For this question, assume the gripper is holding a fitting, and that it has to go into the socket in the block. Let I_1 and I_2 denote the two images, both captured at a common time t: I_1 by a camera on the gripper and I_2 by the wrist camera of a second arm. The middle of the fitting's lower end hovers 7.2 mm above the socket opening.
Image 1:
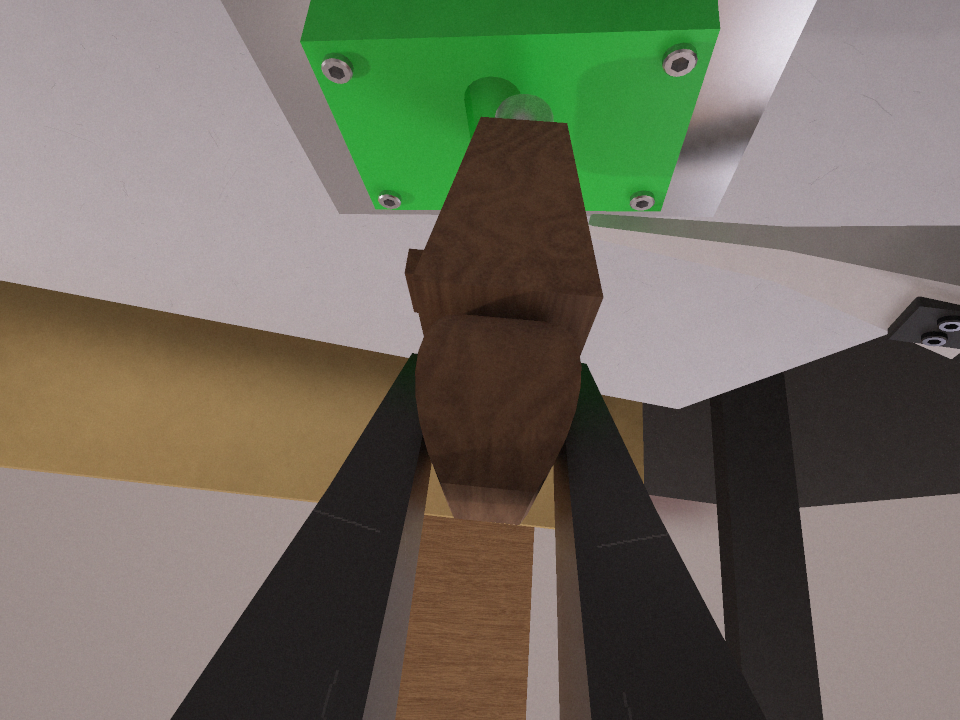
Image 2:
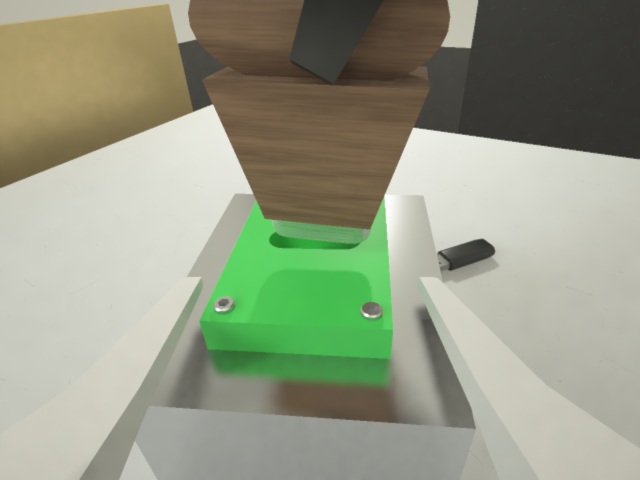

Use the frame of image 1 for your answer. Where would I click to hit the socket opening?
(496, 136)
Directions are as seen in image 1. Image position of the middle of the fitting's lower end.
(521, 153)
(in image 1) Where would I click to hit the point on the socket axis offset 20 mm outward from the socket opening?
(489, 213)
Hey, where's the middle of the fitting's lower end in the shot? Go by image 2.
(321, 231)
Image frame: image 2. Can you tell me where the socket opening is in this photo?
(314, 238)
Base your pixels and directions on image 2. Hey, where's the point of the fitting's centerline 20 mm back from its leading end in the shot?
(321, 173)
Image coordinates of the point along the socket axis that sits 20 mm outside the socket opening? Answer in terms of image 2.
(311, 186)
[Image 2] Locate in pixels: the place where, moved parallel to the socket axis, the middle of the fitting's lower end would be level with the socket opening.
(322, 249)
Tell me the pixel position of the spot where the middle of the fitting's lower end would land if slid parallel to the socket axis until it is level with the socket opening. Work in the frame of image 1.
(523, 125)
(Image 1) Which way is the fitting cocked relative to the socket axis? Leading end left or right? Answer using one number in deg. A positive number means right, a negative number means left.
1.4
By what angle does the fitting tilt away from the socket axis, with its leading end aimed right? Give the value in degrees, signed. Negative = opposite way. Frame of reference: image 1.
1.4
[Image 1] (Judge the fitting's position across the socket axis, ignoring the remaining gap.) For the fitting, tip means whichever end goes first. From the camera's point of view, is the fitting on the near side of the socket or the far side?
The near side.
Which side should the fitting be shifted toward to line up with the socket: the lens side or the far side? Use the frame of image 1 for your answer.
the far side
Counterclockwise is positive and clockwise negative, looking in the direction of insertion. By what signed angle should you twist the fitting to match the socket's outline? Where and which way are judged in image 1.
+5.2°
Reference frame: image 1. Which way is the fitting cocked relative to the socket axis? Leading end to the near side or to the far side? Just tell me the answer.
far side
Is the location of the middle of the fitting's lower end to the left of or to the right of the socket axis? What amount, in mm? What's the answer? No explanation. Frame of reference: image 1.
6 mm right
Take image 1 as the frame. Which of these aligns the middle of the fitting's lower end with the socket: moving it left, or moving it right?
left
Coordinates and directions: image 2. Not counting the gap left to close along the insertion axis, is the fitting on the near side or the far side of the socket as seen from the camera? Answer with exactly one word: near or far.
near
